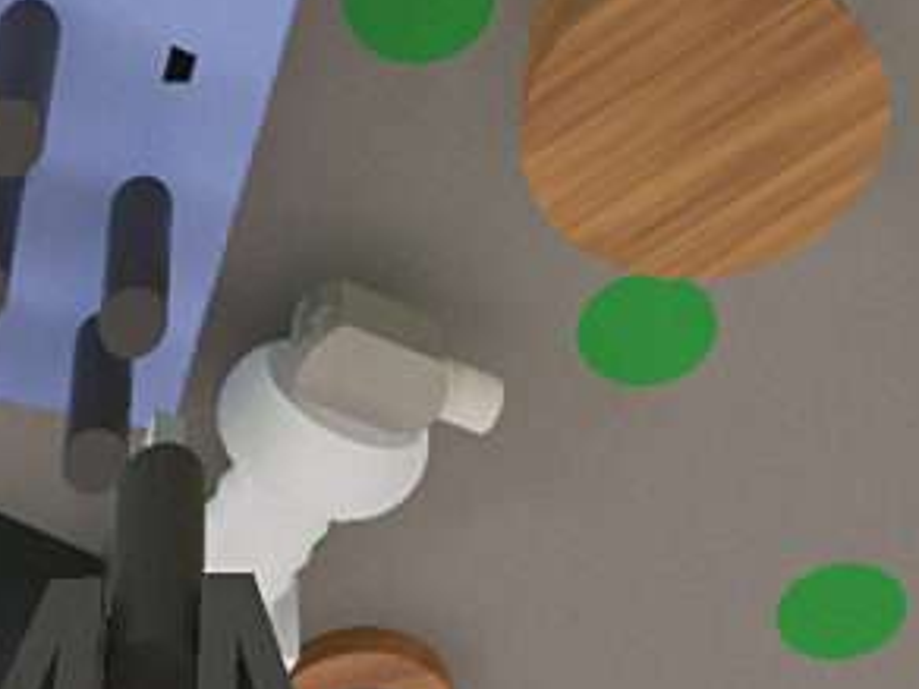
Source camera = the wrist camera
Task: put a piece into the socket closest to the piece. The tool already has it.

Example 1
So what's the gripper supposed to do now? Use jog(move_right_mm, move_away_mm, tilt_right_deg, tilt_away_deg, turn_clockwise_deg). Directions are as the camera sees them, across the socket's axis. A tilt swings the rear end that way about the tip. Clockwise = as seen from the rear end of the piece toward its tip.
jog(0.0, 0.1, 0, 0, 0)
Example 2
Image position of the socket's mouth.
(180, 66)
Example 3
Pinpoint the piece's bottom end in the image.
(164, 430)
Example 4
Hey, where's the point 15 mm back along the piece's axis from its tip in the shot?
(158, 560)
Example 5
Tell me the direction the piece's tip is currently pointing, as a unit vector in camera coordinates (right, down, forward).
[0.00, -0.45, 0.89]
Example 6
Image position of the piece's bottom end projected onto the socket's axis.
(164, 431)
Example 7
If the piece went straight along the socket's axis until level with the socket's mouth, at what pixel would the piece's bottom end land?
(180, 65)
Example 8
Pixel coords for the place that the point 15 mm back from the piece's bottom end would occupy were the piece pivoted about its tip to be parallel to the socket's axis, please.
(158, 561)
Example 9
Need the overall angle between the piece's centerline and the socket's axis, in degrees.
0°
